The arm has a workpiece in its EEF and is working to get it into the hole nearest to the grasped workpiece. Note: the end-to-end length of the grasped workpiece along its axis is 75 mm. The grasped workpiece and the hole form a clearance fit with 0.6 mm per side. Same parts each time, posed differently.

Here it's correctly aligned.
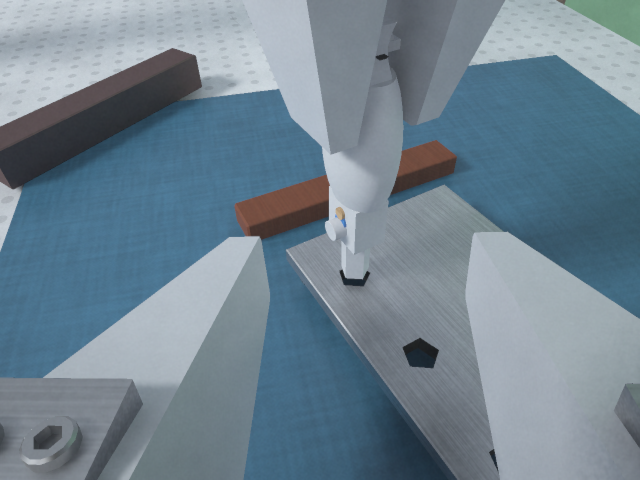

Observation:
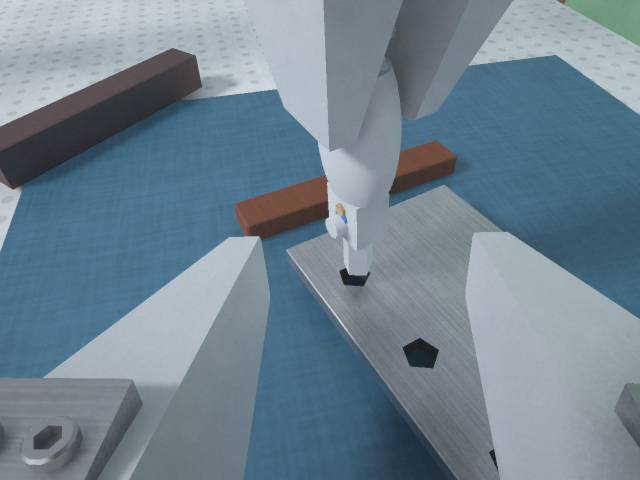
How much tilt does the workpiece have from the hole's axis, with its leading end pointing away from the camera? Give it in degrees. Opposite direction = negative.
1
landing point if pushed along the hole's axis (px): [357, 279]

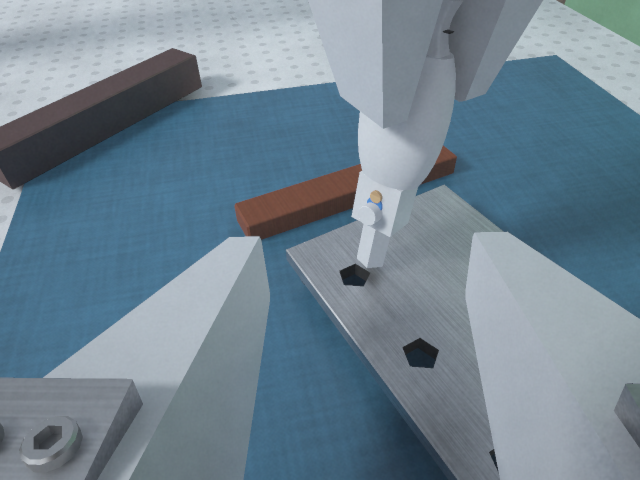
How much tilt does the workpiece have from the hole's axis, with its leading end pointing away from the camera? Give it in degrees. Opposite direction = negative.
-8
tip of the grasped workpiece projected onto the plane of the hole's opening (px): [370, 268]

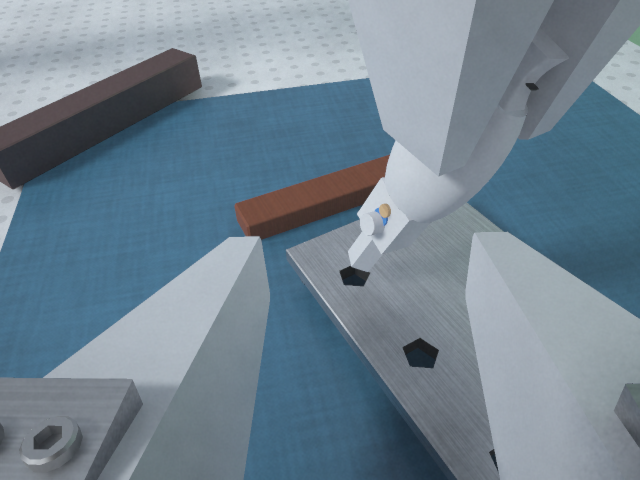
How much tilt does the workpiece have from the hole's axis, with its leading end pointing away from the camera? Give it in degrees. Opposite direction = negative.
8
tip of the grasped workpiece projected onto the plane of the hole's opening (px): [359, 281]

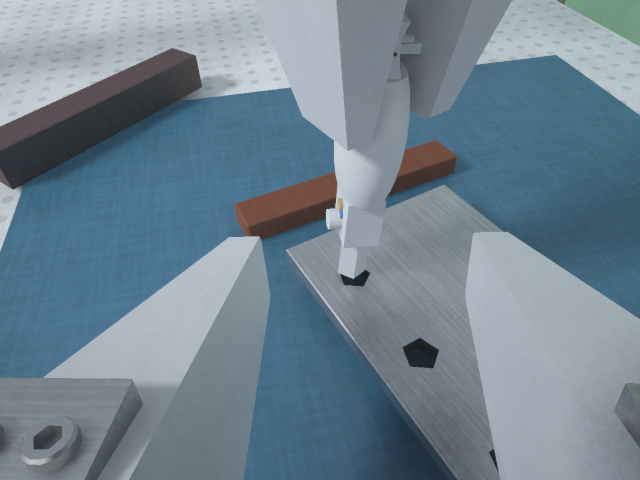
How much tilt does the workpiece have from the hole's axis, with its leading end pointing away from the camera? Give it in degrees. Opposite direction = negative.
-3
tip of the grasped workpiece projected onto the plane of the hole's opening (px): [350, 272]
